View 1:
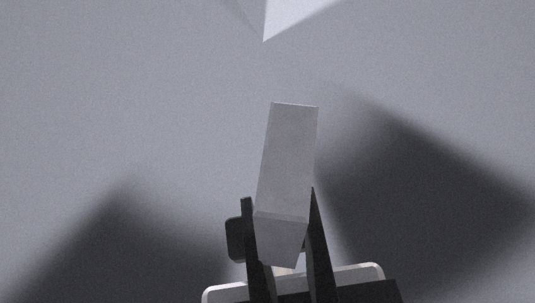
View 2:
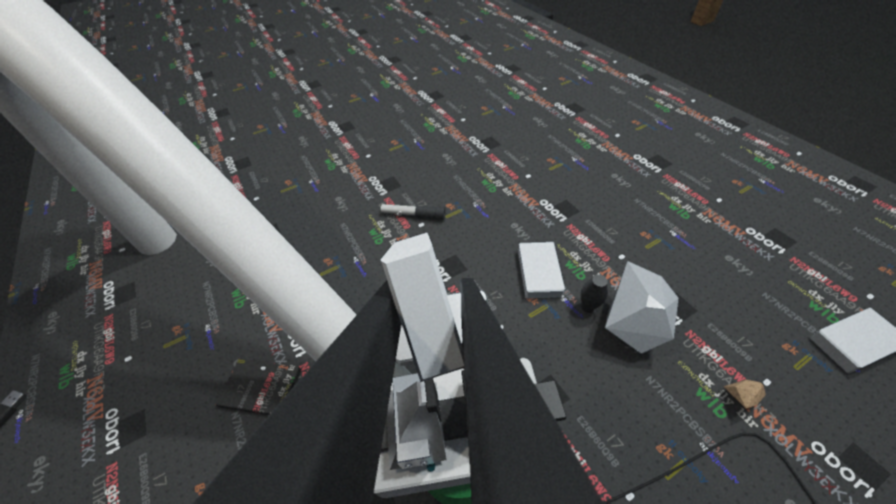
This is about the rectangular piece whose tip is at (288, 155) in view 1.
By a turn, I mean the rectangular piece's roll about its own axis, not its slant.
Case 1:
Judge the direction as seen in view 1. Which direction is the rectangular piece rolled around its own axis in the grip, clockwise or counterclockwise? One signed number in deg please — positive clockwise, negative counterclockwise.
15
